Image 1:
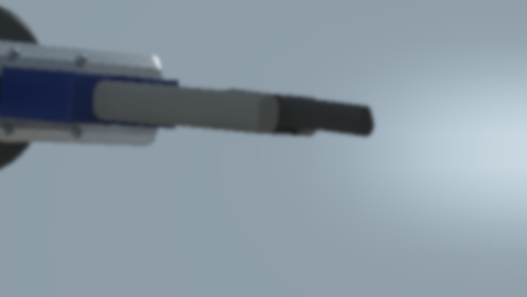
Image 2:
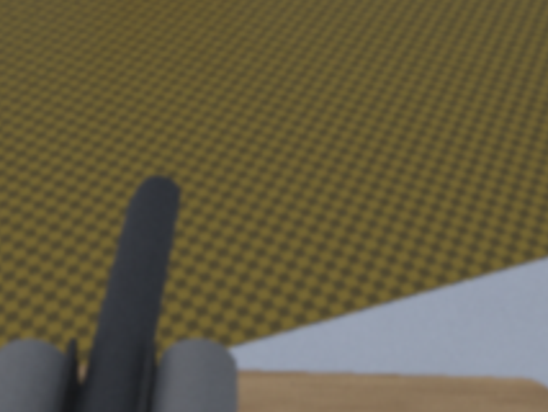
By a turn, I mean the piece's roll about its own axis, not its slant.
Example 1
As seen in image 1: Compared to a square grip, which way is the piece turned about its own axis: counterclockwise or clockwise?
counterclockwise

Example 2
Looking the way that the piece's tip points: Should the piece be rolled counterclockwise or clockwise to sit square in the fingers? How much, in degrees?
29° counterclockwise

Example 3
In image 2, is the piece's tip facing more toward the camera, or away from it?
away
